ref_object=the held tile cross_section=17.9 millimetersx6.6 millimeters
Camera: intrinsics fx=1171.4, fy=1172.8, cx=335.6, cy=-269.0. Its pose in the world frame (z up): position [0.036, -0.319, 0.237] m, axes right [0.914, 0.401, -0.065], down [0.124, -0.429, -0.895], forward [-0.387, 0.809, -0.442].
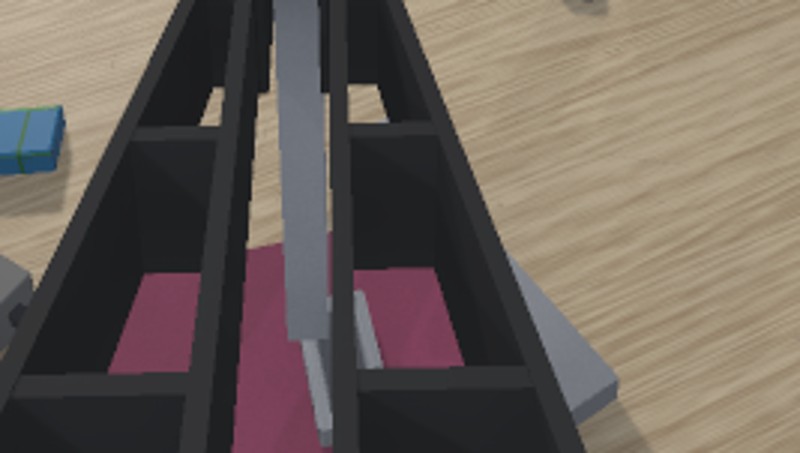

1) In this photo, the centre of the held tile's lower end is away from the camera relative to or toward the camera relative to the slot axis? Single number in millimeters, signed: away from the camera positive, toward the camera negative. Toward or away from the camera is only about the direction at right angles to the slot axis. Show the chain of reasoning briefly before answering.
Tip at [308, 294], slot at [342, 356]
Gap along the axis ≈ 12.0 mm
Pushed straight in, it lands at [314, 342]
Its miss has a component of 17.5 px away from the camera
Scale that way ≈ 5.34 px/mm
Offset = 17.5 / 5.34 = 3.3 mm
Final answer: 3.3
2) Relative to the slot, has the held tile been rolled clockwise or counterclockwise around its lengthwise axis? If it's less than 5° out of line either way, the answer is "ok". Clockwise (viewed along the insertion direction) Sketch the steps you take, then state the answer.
Across its tip, its midline runs from [289, 295] to [328, 294]
Matched to the slot, that would run from [289, 298] to [328, 291]
So it's rolled about 11° clockwise
Final answer: clockwise
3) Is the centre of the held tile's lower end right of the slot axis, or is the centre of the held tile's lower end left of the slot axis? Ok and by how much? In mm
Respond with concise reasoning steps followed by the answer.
Tip at [308, 294], slot at [342, 356]
Gap along the axis ≈ 12.0 mm
Pushed straight in, it lands at [314, 342]
Its miss has a component of 26.6 px left
Scale that way ≈ 5.86 px/mm
Offset = 26.6 / 5.86 = 4.5 mm
Final answer: left, 4.5 mm
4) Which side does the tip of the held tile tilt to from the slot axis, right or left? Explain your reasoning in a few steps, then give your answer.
Tip at [308, 294]
50 mm back along its center line: [300, 49]
If it were straight, that would be at [283, 64]
The difference has a component of 18.9 px right
At about 6.68 px/mm, that's 18.9 / 6.68 = 2.8 mm
Its top leans asin(2.8 / 50) = 3° that way, so its tip points left
Final answer: left
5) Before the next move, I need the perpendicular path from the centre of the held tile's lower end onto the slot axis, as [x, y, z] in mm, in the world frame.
[5.6, -0.6, 0.0]
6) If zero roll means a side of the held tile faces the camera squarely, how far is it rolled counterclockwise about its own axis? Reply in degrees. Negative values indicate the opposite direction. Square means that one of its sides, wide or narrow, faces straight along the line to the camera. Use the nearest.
-2
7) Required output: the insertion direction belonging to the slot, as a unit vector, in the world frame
[0.00, 0.00, -1.00]
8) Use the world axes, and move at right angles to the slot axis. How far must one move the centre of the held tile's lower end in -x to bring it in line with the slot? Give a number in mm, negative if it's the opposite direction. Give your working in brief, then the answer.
Move right ≈ 4.5 mm, along [0.87, 0.49, 0.00]
Move away from the camera ≈ -3.3 mm, along [-0.49, 0.87, 0.00]
x: 4.5 × 0.87 + -3.3 × -0.49 = 5.5 mm
Final answer: -5.5
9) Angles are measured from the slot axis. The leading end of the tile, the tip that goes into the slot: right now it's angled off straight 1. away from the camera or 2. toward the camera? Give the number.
2
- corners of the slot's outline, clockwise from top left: [312, 314], [350, 305], [374, 401], [332, 411]
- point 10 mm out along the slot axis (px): [338, 316]
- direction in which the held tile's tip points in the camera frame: [0.02, 0.92, 0.38]
